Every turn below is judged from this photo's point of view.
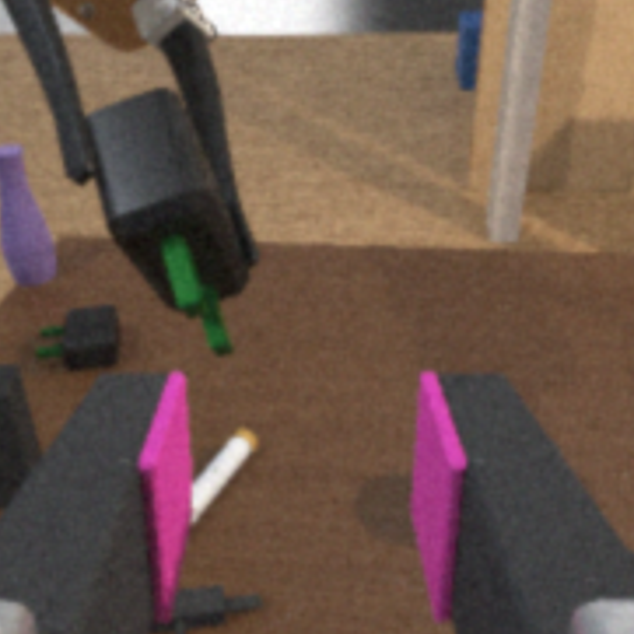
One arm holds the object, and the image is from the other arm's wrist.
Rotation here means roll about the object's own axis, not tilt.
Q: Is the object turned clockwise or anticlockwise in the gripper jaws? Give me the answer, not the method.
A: Clockwise
